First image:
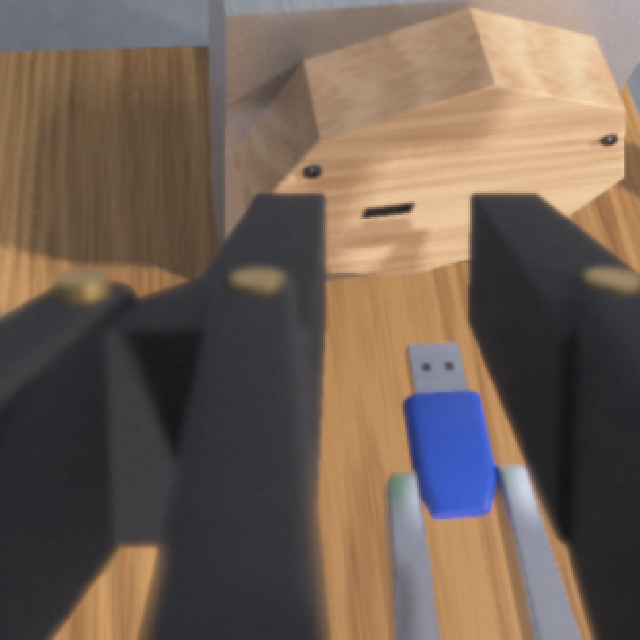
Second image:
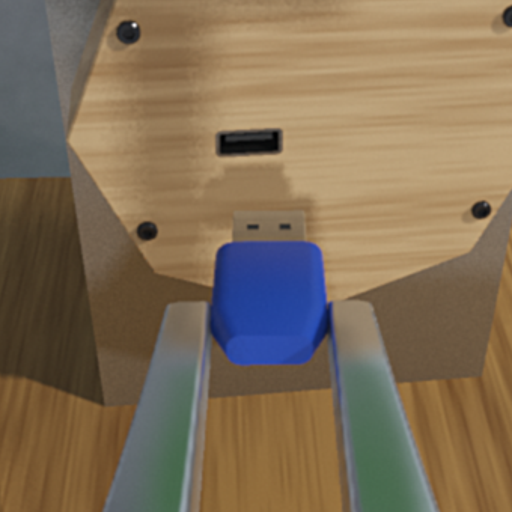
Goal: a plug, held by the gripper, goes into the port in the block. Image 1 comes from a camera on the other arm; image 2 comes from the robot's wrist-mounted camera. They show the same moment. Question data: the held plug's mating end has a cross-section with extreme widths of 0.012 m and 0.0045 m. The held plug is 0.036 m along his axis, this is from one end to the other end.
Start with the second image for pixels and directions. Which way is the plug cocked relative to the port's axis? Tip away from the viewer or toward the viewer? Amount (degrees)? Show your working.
Tip at (268, 221)
30 mm back along its center line: (269, 325)
If it were straight, that would be at (290, 346)
The difference has a component of 21.8 px toward the viewer
At about 4.94 px/mm, that's 21.8 / 4.94 = 4.4 mm
Its tail end leans asin(4.4 / 30) = 8° that way, so its tip points away from the viewer
Answer: 8 degrees away

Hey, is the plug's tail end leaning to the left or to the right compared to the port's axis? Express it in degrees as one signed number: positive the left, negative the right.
5

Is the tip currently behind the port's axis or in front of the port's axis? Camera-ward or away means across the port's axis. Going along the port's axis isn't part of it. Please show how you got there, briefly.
The second image: tip at (268, 221), port at (249, 142)
The first image: tip at (431, 347), port at (388, 210)
Let g be the gap along the axis, d the offset away from the second image's camera, and s the offset to the right in the second image
s ≈ 1.1 mm
In the second image it looks 13.6 mm out along the axis: 0.55 g + 0.84 d = 13.6
In the first image it looks 32.4 mm out along the axis: 0.91 g + 0.41 d + 0.05 s = 32.4
Solving: g = 40.1 mm, d = -10.0 mm
Answer: in front
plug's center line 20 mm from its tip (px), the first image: (447, 434)
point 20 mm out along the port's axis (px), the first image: (404, 281)
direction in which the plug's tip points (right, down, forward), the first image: [-0.10, -0.75, 0.65]
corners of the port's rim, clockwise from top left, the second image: (218, 134), (279, 130), (279, 151), (219, 154)
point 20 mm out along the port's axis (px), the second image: (258, 199)
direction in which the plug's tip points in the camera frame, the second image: [-0.02, -0.51, 0.86]
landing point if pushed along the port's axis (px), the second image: (247, 100)
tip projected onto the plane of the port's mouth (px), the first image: (393, 192)
